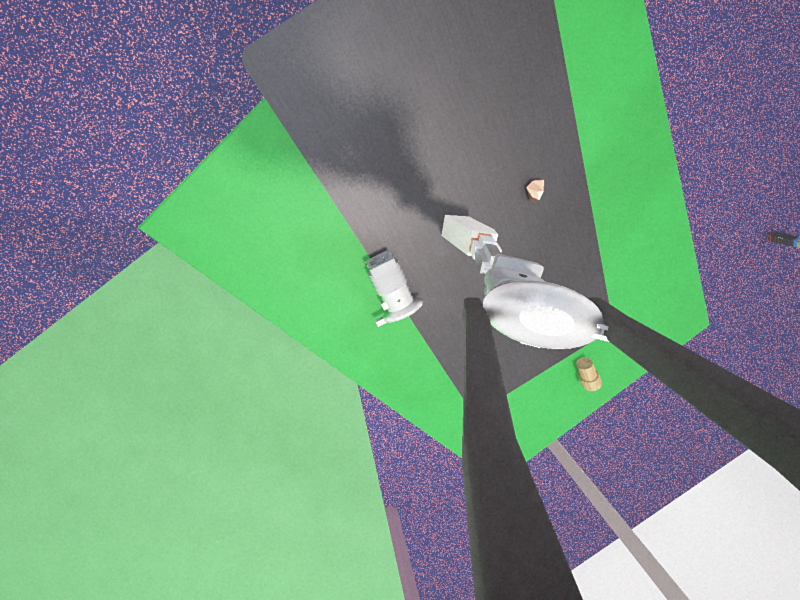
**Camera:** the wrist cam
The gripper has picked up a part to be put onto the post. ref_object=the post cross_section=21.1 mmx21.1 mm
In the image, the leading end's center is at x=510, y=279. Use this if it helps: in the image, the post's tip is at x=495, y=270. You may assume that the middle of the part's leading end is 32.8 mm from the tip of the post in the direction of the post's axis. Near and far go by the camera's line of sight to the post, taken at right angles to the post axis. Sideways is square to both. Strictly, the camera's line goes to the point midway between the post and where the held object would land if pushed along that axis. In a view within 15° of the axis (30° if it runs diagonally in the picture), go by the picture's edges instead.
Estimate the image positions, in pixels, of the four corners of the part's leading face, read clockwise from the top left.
x=495, y=253, x=540, y=263, x=525, y=304, x=482, y=294
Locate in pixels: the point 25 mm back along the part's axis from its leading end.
x=518, y=288
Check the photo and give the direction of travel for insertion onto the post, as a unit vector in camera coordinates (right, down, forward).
[0.09, -0.43, 0.90]
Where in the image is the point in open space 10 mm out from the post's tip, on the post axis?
x=497, y=274
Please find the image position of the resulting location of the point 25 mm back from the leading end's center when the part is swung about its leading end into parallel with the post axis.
x=519, y=294
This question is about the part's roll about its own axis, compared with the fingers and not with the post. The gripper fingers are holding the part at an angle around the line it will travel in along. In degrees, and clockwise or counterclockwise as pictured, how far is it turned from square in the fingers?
12.4 degrees, clockwise
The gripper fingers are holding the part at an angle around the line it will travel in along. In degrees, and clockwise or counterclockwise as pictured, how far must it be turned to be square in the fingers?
12.4 degrees, counterclockwise
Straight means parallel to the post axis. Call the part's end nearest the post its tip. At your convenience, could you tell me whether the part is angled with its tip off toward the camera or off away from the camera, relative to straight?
Away
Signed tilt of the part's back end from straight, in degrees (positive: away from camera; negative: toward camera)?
-8.2°
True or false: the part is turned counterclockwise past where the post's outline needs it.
False
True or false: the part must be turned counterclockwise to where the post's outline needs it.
True
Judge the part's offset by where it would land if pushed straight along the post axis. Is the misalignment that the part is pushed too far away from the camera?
No
